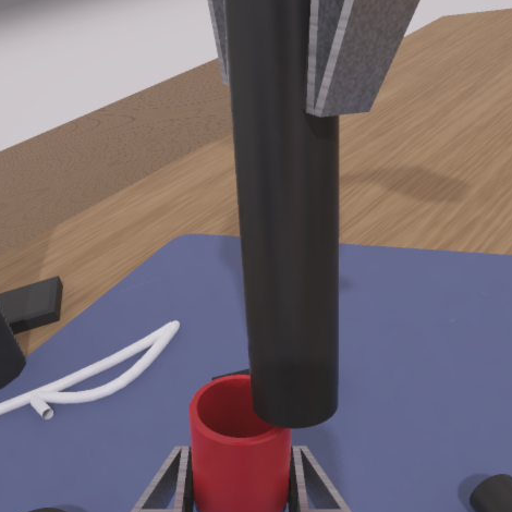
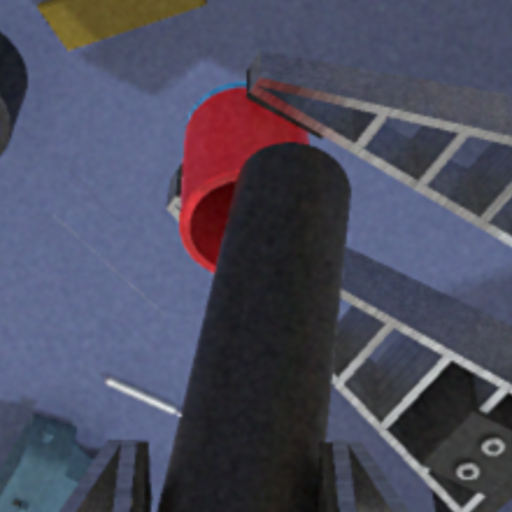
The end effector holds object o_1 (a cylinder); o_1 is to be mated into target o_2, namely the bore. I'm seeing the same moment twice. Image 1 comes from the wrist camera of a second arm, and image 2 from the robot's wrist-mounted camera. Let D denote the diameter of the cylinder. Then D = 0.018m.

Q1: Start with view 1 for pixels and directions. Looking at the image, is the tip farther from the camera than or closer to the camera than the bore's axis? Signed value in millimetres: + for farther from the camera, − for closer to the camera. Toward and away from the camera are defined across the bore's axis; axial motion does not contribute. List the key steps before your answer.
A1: View 1: tip at (294, 402), bore at (241, 406)
View 2: tip at (293, 190), bore at (247, 228)
Let g be the gap along the axis, d the offset away from view 1's camera, and s the offset to the right in view 1
s ≈ 11.3 mm
In view 1 it looks 0.9 mm out along the axis: 0.75 g + 0.66 d - 0.04 s = 0.9
In view 2 it looks -5.7 mm out along the axis: 0.59 g - 0.47 d - 0.65 s = -5.7
Solving: g = 2.3 mm, d = -0.6 mm
So: -0.6
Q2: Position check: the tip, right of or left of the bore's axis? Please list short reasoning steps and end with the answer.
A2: Tip at (294, 402), bore at (241, 406)
Gap along the axis ≈ 2.3 mm
Pushed straight in, it lands at (294, 410)
Its miss has a component of 53.4 px right
Scale that way ≈ 4.72 px/mm
Offset = 53.4 / 4.72 = 11.3 mm
So: Right
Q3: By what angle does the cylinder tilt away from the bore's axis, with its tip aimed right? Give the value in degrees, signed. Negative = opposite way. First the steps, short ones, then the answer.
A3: Tip at (294, 402)
50 mm back along its center line: (286, 160)
If it were straight, that would be at (309, 169)
The difference has a component of 22.4 px left
At about 5.95 px/mm, that's 22.4 / 5.95 = 3.8 mm
Its back end leans asin(3.8 / 50) = 4° that way, so its tip points right
So: 4
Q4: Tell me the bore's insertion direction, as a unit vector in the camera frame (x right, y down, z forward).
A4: [0.00, 0.85, 0.52]
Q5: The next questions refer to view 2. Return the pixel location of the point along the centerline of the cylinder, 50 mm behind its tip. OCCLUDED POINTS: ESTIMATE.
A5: (254, 420)
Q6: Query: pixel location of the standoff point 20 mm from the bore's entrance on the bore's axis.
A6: (248, 308)
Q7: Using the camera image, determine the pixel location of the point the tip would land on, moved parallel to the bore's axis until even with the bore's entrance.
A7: (292, 182)
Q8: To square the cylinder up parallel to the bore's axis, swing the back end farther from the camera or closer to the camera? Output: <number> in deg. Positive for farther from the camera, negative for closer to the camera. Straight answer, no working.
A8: 1
